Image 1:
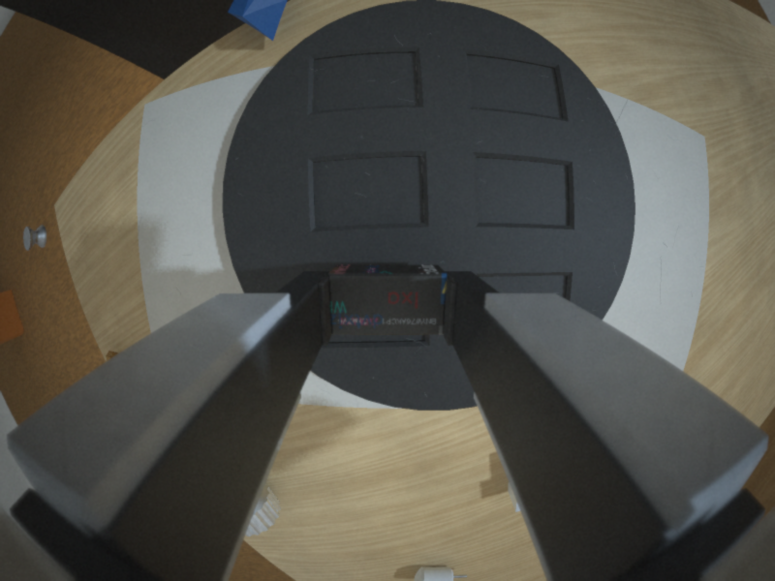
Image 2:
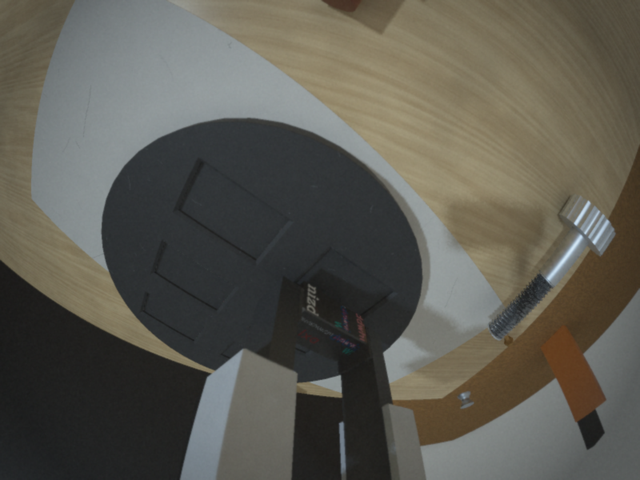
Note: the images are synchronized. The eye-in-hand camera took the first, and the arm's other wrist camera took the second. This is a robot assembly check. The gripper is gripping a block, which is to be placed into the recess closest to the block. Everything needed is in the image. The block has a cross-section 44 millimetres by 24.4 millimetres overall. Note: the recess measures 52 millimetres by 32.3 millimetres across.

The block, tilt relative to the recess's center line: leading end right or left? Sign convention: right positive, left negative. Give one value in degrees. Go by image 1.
-1.2

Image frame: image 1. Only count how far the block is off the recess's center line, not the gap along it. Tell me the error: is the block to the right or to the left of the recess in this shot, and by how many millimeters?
To the right, 7.6 millimeters

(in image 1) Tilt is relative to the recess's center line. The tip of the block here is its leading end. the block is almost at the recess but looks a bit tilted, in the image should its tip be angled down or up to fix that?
its tip should be angled down.

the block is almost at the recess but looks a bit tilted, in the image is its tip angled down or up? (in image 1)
its tip is angled up.

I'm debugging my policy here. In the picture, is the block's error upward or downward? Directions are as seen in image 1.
Upward

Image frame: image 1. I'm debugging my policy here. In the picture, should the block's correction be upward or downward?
Downward

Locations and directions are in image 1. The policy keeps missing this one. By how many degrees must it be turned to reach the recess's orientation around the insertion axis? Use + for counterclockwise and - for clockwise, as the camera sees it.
2.0°

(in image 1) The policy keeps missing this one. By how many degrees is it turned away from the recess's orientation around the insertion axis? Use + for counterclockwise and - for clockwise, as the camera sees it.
-2.0°
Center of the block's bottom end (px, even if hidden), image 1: [387, 291]
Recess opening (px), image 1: [372, 313]
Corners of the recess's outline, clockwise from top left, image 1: [317, 282], [425, 279], [425, 342], [323, 344]
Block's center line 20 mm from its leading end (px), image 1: [387, 305]
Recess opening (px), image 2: [345, 290]
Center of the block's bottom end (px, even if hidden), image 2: [321, 311]
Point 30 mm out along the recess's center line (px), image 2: [349, 331]
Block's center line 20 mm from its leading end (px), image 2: [321, 339]
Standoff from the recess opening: 11.9 mm
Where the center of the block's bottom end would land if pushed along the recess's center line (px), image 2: [321, 296]
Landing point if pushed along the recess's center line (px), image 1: [388, 286]

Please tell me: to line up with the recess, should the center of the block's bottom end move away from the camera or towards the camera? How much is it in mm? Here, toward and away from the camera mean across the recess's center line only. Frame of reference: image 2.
Towards, 4.2 mm

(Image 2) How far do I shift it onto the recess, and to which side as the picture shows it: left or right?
14.8 mm to the right
